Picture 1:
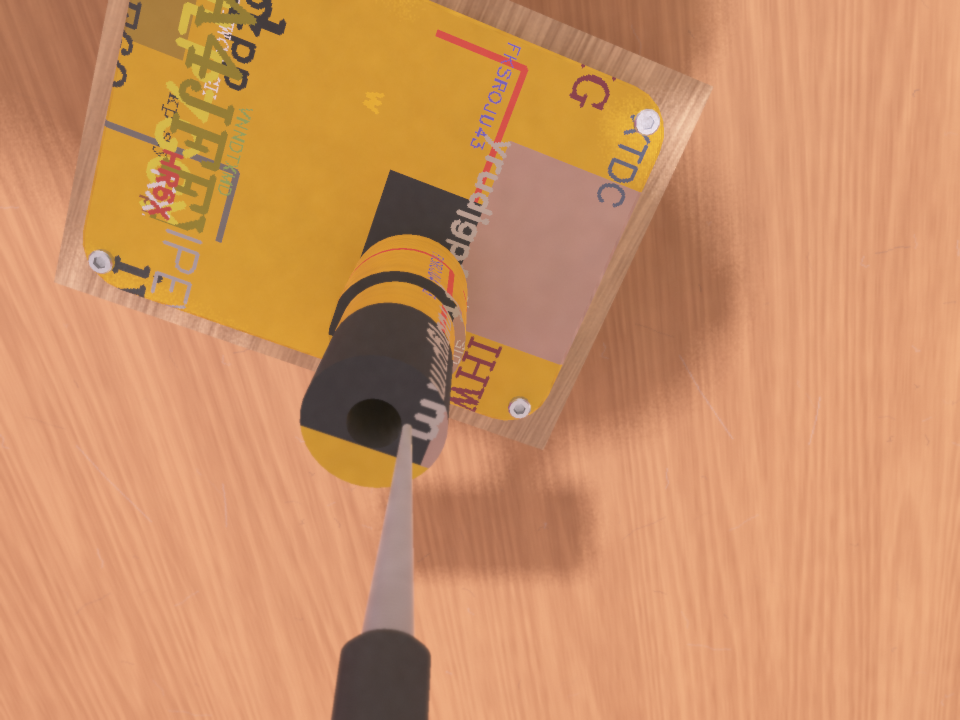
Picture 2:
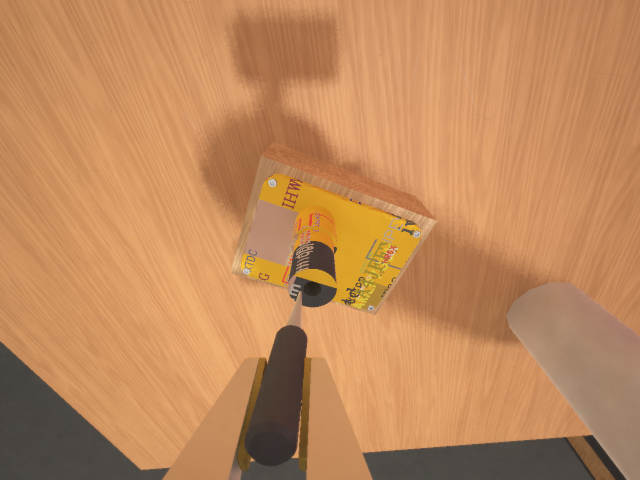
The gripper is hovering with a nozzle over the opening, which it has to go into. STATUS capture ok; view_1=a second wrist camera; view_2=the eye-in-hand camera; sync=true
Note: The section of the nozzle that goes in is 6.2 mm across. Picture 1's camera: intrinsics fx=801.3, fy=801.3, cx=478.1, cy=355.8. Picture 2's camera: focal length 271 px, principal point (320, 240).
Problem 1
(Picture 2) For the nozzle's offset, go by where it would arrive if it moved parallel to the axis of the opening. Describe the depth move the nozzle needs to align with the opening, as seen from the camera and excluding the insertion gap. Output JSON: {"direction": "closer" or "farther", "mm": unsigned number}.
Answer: {"direction": "closer", "mm": 0.8}
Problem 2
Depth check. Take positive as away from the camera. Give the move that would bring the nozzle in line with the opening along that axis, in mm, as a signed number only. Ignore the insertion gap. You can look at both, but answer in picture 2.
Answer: -0.8
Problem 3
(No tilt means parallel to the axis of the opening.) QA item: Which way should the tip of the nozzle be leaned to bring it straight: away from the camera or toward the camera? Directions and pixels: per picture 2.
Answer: The tip should be leaned 17° toward the camera.
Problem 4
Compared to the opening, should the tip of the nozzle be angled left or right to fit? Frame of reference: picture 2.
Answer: Left.
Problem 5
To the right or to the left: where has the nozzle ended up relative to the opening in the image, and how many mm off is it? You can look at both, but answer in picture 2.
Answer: To the left, 5.0 mm
